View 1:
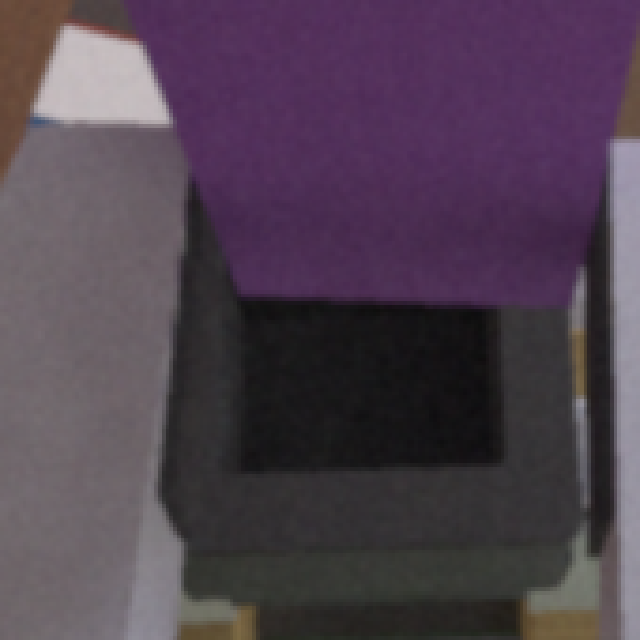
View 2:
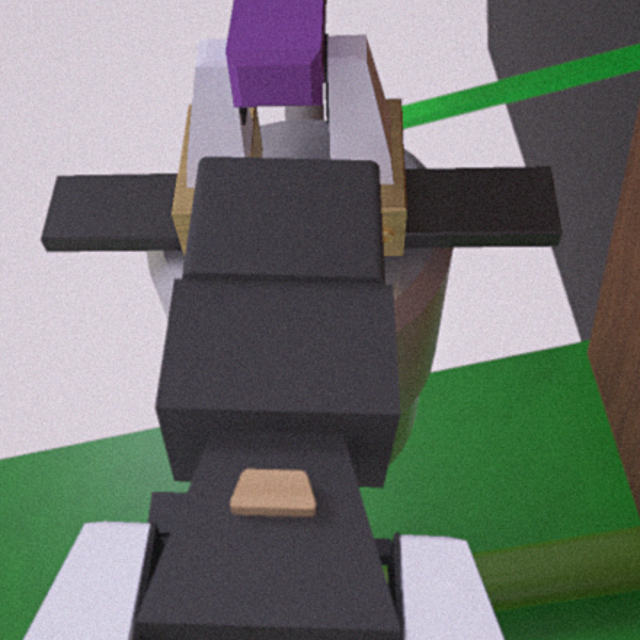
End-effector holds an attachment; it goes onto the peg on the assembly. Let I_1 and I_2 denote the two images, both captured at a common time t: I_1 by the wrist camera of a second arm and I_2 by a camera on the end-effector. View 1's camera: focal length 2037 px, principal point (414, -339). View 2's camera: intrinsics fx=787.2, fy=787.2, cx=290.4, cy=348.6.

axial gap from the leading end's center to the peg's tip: 29.7 mm
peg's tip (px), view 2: (274, 85)
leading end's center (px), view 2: (288, 211)
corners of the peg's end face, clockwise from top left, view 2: (236, 66), (309, 64), (312, 103), (241, 105)
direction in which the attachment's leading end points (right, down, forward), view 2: [0.03, -0.82, 0.58]
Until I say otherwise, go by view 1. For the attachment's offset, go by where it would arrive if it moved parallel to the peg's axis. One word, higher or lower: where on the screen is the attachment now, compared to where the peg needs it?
lower
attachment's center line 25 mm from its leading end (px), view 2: (283, 330)
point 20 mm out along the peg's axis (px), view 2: (268, 157)
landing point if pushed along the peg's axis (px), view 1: (339, 251)
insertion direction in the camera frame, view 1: [-0.02, -0.49, -0.87]
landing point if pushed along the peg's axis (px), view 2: (296, 100)
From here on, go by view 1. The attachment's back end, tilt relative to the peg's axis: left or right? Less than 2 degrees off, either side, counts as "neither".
neither
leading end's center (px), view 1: (360, 358)
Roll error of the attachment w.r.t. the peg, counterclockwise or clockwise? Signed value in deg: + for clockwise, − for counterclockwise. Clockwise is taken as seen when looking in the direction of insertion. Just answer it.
4
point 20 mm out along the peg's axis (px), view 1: (417, 276)
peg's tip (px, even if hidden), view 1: (412, 192)
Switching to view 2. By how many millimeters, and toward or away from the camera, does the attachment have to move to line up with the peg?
2.8 mm toward the camera.
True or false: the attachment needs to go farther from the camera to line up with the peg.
False
